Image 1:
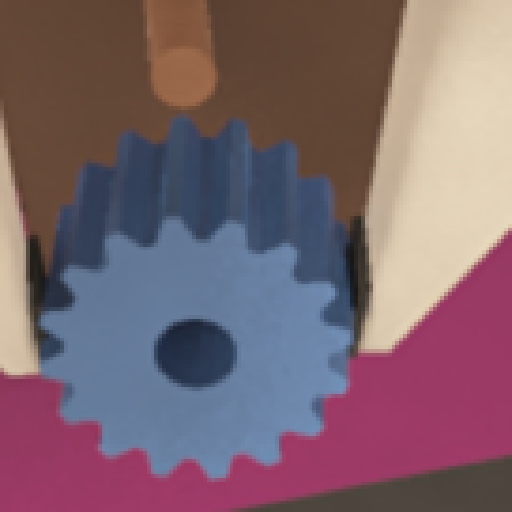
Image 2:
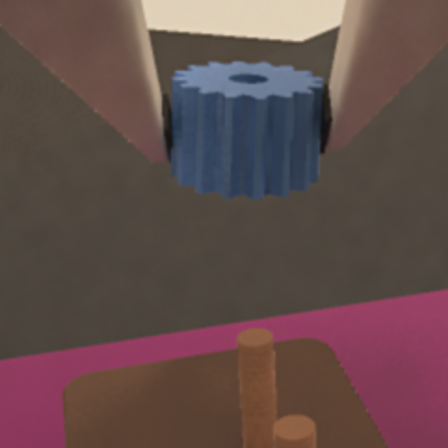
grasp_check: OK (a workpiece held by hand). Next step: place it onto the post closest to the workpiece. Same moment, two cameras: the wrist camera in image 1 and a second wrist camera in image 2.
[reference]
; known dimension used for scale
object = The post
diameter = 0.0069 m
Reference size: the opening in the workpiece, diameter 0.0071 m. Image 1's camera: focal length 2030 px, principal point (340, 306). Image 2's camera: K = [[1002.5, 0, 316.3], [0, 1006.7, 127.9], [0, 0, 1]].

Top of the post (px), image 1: (183, 77)
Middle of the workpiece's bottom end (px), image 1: (202, 244)
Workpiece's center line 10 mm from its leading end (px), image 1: (198, 304)
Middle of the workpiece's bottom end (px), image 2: (245, 173)
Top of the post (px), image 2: (254, 337)
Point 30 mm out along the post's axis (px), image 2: (246, 189)
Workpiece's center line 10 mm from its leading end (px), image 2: (247, 120)
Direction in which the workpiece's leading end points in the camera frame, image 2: [-0.06, 0.96, 0.28]
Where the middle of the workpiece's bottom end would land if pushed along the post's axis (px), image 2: (254, 335)
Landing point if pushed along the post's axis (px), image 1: (184, 84)
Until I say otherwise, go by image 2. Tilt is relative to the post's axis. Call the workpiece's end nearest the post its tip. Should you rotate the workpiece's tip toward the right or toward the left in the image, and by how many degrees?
Toward the right, 5°
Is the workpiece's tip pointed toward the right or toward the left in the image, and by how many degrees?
Toward the left, 5°
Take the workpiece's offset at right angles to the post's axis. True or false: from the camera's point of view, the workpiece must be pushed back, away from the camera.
False
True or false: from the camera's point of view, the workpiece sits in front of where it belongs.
False
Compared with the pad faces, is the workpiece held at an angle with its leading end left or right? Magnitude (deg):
5° left
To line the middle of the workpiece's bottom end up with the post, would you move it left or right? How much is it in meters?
0.0001 m right
